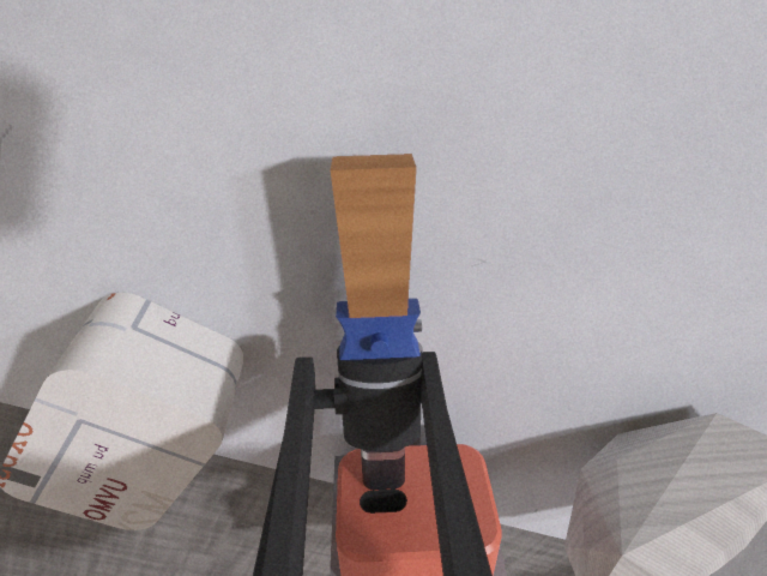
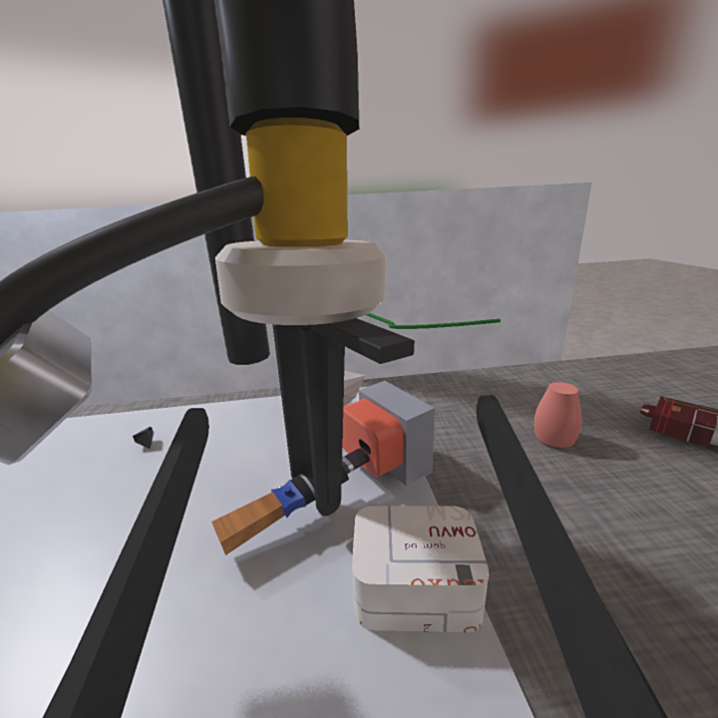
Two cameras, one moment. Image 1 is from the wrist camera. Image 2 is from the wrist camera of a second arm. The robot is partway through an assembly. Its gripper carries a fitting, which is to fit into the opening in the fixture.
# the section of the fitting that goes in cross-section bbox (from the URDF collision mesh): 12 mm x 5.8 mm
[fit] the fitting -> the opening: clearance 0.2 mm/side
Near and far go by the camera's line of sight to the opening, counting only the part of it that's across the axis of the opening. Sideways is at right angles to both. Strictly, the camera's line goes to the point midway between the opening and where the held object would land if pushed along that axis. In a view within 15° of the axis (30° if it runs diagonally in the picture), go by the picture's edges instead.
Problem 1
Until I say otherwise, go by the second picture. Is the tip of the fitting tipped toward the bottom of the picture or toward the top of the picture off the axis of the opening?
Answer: Up

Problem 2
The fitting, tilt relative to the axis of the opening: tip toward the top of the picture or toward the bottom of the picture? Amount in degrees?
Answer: Up, 4°

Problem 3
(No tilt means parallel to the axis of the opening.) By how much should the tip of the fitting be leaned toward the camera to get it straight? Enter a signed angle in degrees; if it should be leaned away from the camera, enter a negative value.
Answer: -3°

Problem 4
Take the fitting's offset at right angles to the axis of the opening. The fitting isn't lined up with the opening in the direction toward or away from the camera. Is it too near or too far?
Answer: Too far

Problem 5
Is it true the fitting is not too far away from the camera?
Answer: No

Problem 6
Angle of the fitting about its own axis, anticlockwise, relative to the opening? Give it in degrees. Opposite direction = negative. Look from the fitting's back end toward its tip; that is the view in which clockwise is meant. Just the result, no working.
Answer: 0

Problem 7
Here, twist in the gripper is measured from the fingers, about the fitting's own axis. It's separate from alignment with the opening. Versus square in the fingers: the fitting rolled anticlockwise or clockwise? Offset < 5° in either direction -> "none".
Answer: none
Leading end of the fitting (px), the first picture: (383, 481)
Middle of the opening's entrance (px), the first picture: (383, 501)
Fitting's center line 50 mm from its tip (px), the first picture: (379, 337)
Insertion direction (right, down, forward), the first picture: [0.02, 0.82, 0.58]
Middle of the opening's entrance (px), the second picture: (364, 446)
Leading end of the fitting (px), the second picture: (364, 454)
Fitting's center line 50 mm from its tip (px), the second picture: (292, 495)
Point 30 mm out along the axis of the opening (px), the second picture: (322, 466)
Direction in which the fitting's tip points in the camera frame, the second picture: [0.82, -0.33, 0.47]
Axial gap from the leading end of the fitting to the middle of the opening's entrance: 0 mm
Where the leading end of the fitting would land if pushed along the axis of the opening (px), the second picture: (364, 454)
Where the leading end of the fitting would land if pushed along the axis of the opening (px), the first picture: (384, 482)

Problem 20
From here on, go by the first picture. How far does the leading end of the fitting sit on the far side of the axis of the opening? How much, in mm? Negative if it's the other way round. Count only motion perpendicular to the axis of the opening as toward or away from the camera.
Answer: +6

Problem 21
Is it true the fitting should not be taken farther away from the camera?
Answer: Yes
